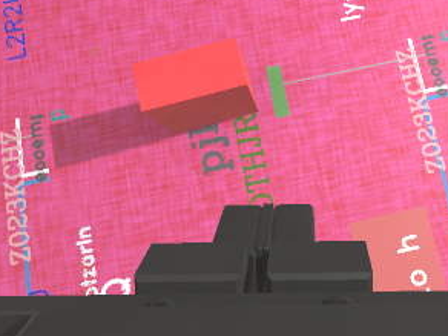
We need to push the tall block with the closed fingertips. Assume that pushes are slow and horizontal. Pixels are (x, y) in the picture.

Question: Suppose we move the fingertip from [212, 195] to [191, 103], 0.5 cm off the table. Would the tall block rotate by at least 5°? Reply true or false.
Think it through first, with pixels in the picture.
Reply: In the picture, it goes mostly up.
The center of mass is at [202, 90]. Projected to the push's height, it's at [211, 102].
The push's line passes left of the center of mass.
Pushing up, left of the center of mass, turns it clockwise.
Answer: true
